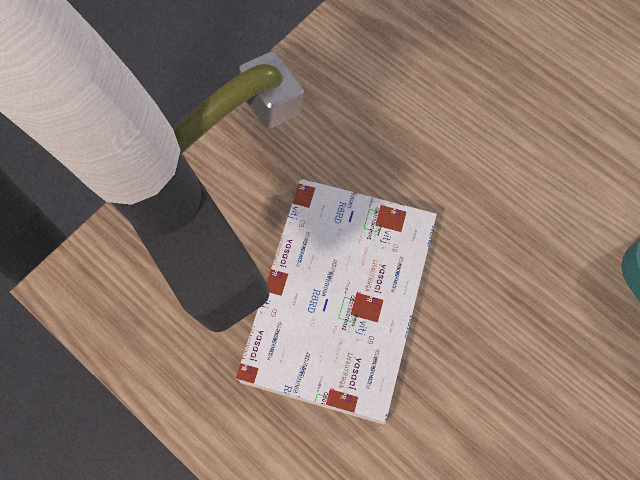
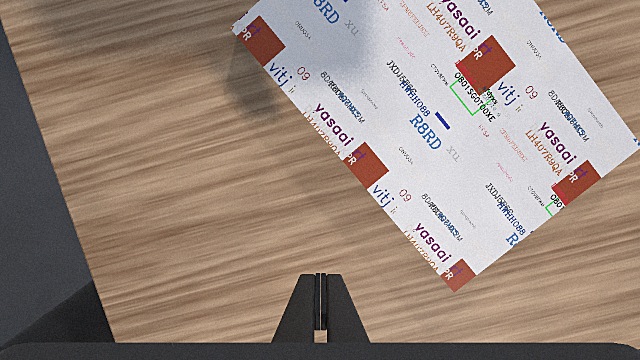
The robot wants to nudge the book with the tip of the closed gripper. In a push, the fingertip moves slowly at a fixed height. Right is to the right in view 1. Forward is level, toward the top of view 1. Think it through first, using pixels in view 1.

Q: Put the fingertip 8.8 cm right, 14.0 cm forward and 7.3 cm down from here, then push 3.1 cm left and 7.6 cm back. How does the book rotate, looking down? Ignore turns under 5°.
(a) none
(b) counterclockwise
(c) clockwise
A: Center of mass: (340, 295)
Path: (320, 147) to (287, 220)
Looking along the push, its line passes 7.2 cm right of the center of mass.
Pushing on the right turns it counterclockwise.
Answer: b
